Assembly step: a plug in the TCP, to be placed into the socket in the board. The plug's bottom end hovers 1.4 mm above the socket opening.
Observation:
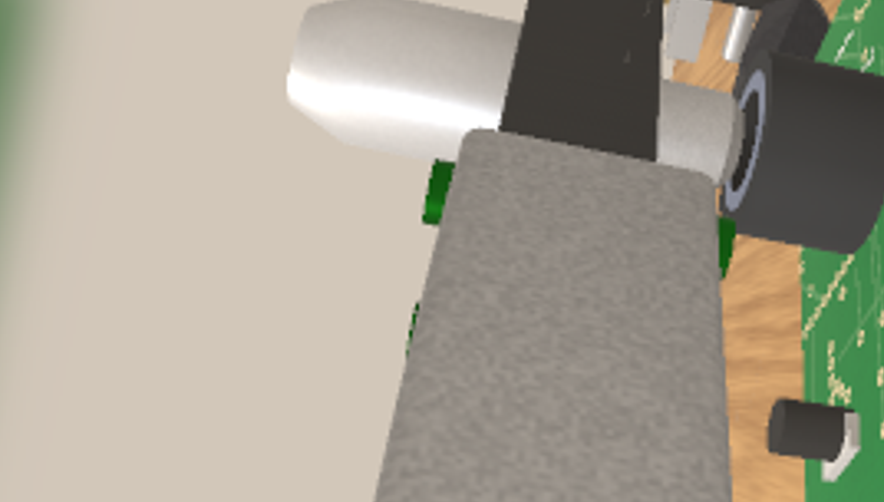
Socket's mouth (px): (744, 140)
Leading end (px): (734, 145)
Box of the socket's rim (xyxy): [730, 89, 759, 191]
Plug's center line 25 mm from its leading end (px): (524, 102)
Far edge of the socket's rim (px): (734, 138)
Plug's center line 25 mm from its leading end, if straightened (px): (524, 102)
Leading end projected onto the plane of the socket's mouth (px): (745, 148)
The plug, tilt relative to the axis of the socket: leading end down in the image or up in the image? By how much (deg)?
0 deg
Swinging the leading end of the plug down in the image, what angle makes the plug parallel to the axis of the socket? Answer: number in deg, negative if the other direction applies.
0
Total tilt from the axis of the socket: 1 deg
